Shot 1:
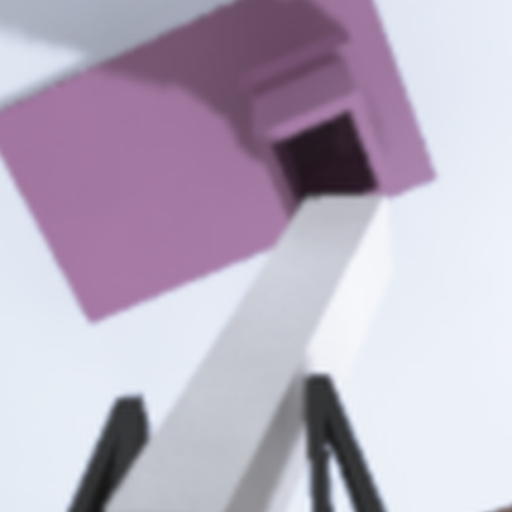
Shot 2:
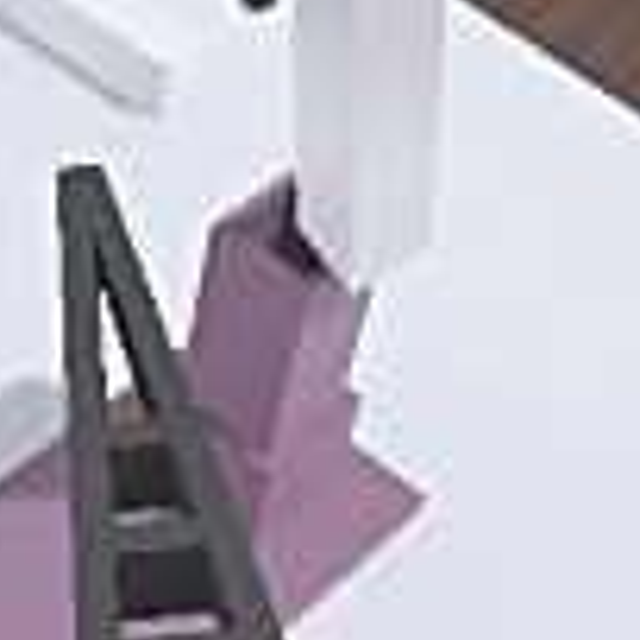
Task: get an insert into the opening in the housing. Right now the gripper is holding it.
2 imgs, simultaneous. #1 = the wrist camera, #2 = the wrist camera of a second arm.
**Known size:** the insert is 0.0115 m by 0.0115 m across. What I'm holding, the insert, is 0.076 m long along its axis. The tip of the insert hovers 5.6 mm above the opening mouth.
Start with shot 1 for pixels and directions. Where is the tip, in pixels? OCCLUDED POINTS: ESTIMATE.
(350, 234)
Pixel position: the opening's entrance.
(326, 166)
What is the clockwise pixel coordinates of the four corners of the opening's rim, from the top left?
(270, 144), (350, 109), (380, 188), (303, 220)
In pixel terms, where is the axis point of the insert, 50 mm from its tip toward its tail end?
(252, 416)
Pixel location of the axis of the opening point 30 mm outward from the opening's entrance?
(337, 224)
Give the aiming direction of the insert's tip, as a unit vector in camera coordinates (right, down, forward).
[0.28, -0.57, 0.78]
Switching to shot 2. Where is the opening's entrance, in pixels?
(299, 230)
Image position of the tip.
(364, 236)
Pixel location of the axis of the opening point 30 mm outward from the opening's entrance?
(344, 37)
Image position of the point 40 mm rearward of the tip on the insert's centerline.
(368, 22)
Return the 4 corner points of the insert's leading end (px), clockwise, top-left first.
(298, 226), (375, 181), (430, 247), (352, 293)
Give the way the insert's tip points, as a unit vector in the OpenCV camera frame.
[0.14, 0.50, 0.85]
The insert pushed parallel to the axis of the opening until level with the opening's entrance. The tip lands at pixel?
(355, 270)
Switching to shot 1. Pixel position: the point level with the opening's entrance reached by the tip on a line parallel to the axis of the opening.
(347, 223)
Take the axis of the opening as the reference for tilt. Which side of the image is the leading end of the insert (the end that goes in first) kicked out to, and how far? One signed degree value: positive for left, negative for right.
-16°
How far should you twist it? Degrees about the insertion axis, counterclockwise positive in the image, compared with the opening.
+16
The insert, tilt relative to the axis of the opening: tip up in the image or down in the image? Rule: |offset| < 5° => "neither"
Up
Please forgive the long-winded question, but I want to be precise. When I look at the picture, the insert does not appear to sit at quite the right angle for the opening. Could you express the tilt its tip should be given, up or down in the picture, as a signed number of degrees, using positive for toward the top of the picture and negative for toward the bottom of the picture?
-7°
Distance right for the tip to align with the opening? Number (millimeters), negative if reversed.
-3
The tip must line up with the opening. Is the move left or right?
Left
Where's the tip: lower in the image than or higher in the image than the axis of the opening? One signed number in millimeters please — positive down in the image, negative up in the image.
8
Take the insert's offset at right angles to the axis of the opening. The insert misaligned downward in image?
Yes
